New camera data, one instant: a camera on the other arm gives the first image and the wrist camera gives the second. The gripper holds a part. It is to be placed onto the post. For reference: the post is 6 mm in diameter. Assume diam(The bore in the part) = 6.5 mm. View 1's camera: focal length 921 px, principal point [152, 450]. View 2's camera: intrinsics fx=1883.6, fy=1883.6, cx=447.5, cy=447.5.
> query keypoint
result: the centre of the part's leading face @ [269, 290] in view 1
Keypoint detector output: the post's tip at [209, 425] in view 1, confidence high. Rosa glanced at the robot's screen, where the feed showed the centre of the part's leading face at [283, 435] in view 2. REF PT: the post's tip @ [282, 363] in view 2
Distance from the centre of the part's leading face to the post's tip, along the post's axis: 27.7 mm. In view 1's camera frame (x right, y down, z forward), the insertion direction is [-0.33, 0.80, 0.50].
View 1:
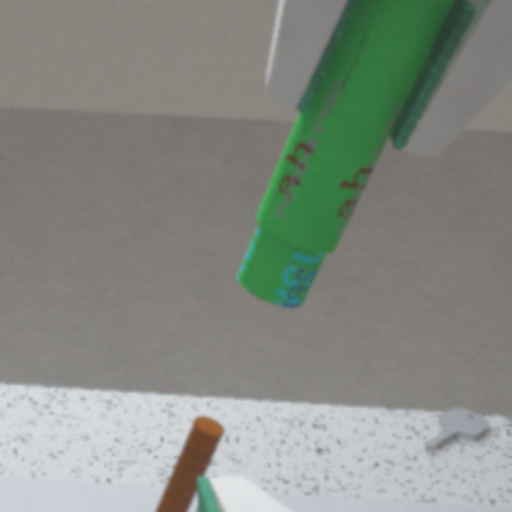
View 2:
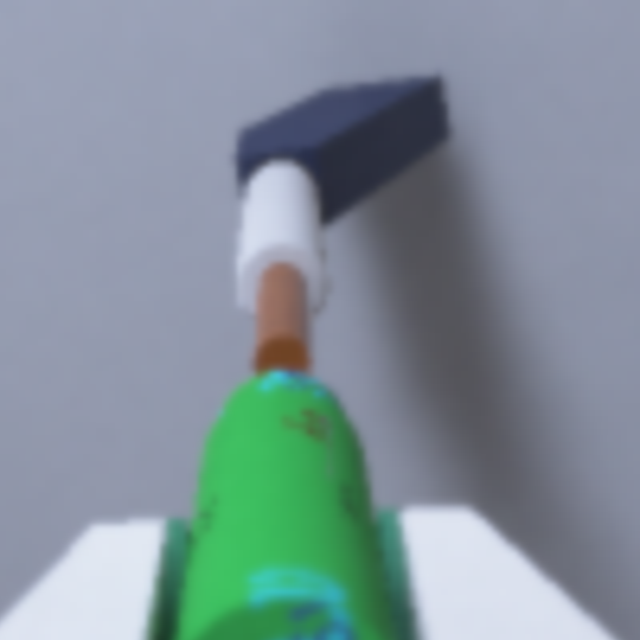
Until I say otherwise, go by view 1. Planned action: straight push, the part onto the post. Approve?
Yes. It's lined up and straight, so slide it straight on.
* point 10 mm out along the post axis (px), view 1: [230, 379]
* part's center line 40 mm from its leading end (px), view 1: [378, 47]
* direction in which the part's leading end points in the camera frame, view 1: [-0.33, 0.80, 0.50]
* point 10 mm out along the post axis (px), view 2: [283, 387]
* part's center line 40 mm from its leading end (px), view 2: [285, 591]
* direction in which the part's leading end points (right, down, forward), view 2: [-0.09, -0.28, 0.96]
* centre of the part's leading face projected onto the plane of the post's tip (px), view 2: [282, 364]
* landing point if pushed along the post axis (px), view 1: [209, 425]
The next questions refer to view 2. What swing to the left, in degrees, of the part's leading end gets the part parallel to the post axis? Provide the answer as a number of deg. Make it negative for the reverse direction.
0
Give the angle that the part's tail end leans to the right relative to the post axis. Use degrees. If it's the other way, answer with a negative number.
0
